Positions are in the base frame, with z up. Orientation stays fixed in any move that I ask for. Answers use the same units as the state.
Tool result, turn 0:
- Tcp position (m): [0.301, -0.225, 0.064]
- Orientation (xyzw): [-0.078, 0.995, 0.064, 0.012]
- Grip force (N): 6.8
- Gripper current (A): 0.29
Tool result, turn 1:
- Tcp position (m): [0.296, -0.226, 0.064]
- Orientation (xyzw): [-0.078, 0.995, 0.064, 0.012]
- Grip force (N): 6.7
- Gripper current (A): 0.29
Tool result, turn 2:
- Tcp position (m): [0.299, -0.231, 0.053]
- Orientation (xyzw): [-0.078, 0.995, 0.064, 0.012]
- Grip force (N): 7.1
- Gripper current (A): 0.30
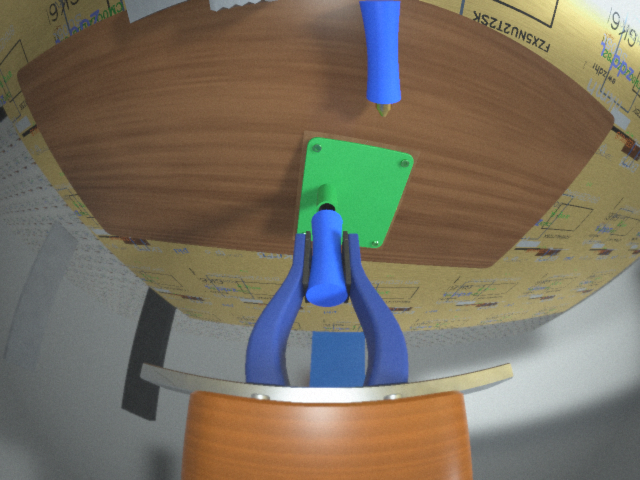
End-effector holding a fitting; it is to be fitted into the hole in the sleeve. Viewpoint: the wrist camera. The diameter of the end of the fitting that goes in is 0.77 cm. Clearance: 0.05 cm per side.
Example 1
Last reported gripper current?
0.30 A
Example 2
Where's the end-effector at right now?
[0.299, -0.231, 0.053]
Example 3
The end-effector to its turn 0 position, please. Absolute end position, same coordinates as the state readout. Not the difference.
[0.301, -0.225, 0.064]
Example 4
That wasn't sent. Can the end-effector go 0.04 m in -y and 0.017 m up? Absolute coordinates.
[0.299, -0.271, 0.070]
